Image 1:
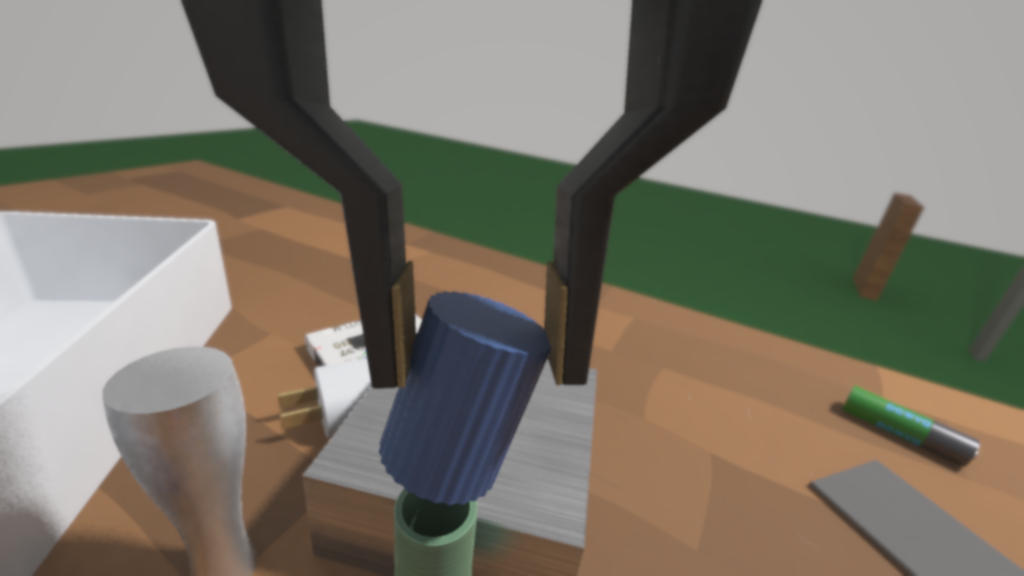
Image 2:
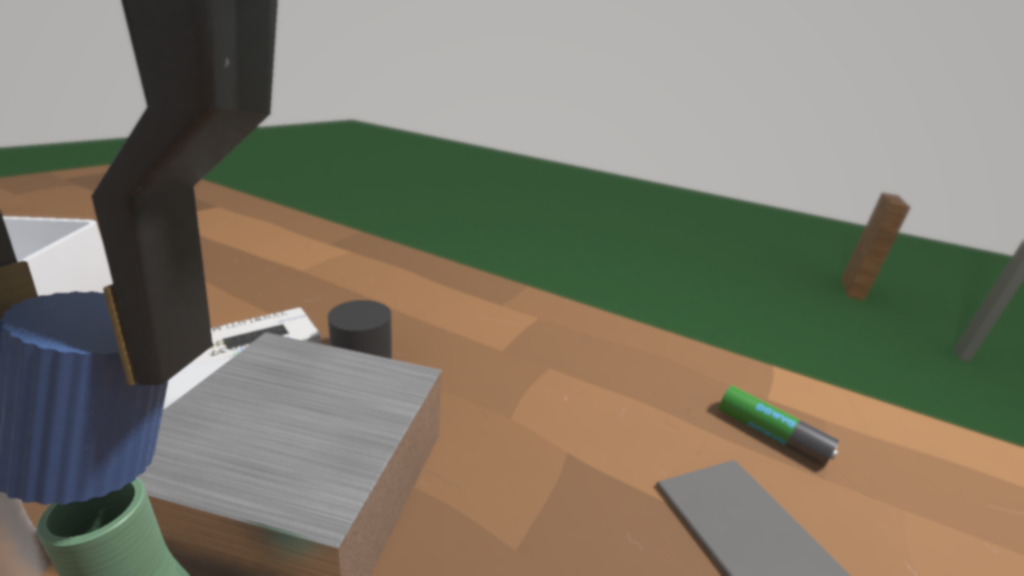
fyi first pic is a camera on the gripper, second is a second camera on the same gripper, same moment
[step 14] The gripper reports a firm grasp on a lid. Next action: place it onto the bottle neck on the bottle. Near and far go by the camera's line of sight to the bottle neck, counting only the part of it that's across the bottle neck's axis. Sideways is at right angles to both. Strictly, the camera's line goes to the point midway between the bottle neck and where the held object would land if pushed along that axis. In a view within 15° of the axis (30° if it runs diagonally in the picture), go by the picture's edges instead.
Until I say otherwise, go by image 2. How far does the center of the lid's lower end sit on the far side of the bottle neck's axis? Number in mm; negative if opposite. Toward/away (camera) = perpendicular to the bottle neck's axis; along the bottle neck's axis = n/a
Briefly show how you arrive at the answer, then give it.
Image 2: leading end at [79, 457], bottle neck at [92, 506]
Image 1: leading end at [438, 457], bottle neck at [436, 506]
Let g be the gap along the axis, d the offset away from image 2's camera, and s the offset to the right in image 2
s ≈ 0.9 mm
In image 2 it looks 8.7 mm out along the axis: 0.74 g + 0.67 d = 8.7
In image 1 it looks 0.1 mm across the axis (right is positive): -0.69 d + 0.73 s = 0.1
Solving: g = 11.0 mm, d = 0.8 mm
Answer: 0.8
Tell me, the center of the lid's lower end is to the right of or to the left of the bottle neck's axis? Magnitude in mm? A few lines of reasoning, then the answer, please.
Leading end at [79, 457], bottle neck at [92, 506]
Gap along the axis ≈ 11.0 mm
Pushed straight on, it lands at [97, 500]
Its miss has a component of 6.8 px to the right
Scale that way ≈ 7.6 px/mm
Offset = 6.8 / 7.6 = 0.9 mm
Answer: 0.9 mm right
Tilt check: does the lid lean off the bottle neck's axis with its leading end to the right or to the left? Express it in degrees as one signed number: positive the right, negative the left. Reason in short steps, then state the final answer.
Leading end at [79, 457]
20 mm back along its center line: [93, 360]
If it were straight, that would be at [39, 366]
The difference has a component of 51.3 px to the right
At about 8.52 px/mm, that's 51.3 / 8.52 = 6.0 mm
Its rear end leans asin(6.0 / 20) = 17° that way, so its leading end points to the left
Answer: -17
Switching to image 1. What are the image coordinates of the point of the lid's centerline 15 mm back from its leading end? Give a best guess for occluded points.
[466, 386]
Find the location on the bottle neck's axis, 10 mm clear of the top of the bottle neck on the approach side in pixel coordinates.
[438, 467]
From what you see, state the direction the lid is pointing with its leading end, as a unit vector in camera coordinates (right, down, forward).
[-0.35, 0.90, 0.25]
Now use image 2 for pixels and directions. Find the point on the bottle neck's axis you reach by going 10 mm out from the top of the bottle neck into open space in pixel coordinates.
[75, 467]
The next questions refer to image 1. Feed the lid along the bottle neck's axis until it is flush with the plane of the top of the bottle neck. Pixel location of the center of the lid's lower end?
[437, 500]
